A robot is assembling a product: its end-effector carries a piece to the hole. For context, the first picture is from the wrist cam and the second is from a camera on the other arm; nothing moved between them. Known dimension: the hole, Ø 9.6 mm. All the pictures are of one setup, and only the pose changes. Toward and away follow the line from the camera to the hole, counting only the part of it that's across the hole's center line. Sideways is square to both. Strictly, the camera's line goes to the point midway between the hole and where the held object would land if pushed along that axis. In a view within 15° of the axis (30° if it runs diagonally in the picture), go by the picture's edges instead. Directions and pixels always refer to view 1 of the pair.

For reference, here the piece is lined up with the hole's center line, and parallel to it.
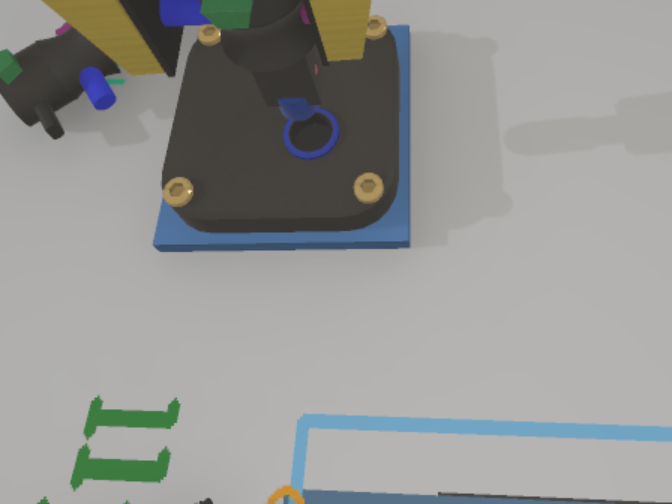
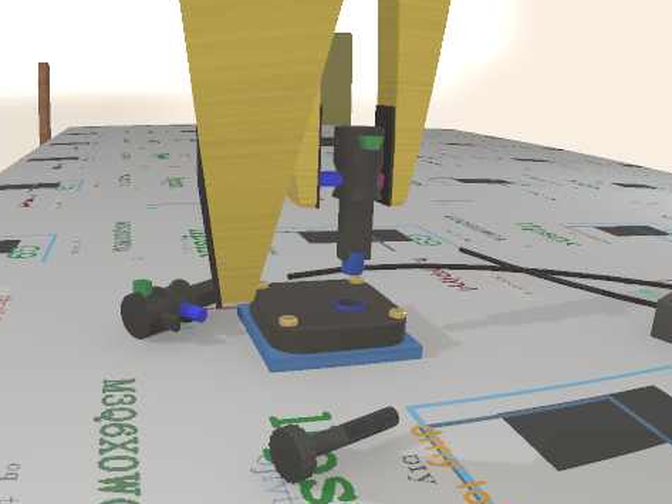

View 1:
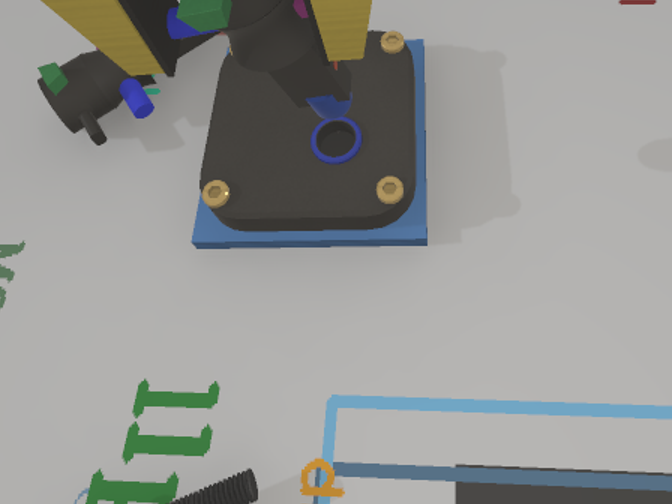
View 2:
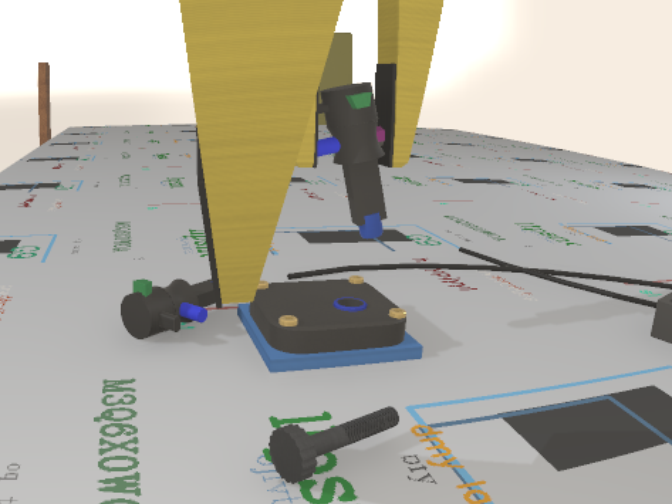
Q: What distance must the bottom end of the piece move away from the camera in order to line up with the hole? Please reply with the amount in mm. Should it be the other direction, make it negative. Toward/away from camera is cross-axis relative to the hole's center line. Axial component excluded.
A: 6.9
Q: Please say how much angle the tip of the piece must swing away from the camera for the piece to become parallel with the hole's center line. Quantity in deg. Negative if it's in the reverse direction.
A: 5
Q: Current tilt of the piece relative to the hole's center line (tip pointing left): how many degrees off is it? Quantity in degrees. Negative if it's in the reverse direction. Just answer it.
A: -12
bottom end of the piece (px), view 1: (335, 103)
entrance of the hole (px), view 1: (335, 138)
